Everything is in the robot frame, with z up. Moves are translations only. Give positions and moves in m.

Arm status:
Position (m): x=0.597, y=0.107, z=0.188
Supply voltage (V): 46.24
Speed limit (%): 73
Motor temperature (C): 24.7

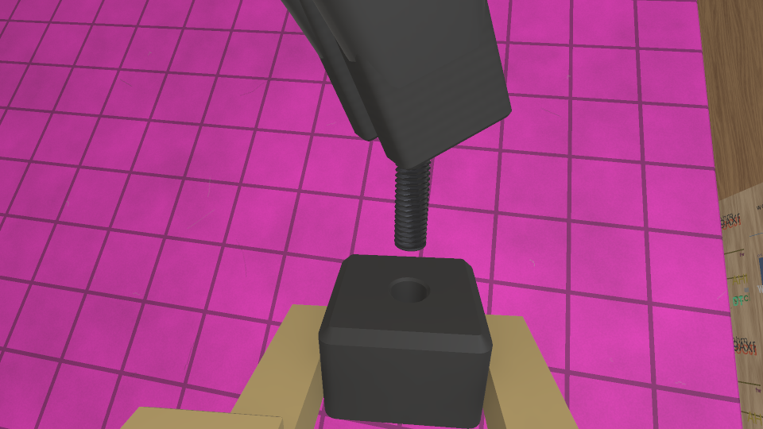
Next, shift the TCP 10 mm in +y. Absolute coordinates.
x=0.597, y=0.117, z=0.188
